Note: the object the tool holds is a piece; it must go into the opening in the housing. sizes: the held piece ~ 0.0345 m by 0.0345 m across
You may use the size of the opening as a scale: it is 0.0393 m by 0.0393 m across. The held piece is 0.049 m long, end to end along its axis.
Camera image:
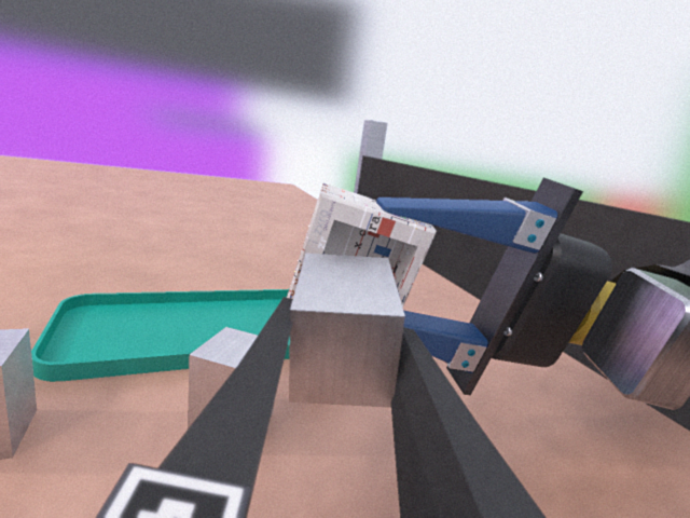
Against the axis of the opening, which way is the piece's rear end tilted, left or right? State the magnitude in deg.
0°
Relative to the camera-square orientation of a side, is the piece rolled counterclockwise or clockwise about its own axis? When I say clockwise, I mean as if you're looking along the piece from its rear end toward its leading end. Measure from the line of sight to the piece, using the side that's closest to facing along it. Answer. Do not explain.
clockwise
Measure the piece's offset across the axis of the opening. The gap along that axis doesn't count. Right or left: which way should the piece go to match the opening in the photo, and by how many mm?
Right, 8.2 mm
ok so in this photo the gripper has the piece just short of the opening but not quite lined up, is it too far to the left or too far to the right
too far to the left
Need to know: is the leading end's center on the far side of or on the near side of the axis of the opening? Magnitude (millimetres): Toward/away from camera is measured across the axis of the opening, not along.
4.3 mm to the far side
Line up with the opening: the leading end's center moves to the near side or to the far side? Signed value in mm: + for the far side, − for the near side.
-4.3
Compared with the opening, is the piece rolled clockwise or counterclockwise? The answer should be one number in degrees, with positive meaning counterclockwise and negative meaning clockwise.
15
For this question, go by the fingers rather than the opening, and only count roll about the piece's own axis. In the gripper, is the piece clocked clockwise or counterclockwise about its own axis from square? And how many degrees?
12° counterclockwise
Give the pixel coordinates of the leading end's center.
[344, 292]
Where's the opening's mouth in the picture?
[361, 272]
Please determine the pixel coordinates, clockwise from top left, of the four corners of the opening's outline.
[334, 219], [418, 246], [386, 320], [308, 296]
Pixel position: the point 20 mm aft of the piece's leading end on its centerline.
[344, 315]
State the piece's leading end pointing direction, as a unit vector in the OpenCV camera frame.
[0.00, -0.36, 0.93]
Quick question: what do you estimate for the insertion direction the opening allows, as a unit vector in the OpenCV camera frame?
[0.00, -0.36, 0.93]
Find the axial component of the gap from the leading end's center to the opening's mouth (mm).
11.9
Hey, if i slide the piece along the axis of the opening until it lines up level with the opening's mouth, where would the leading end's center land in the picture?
[344, 281]
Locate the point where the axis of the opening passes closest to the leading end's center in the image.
[362, 283]
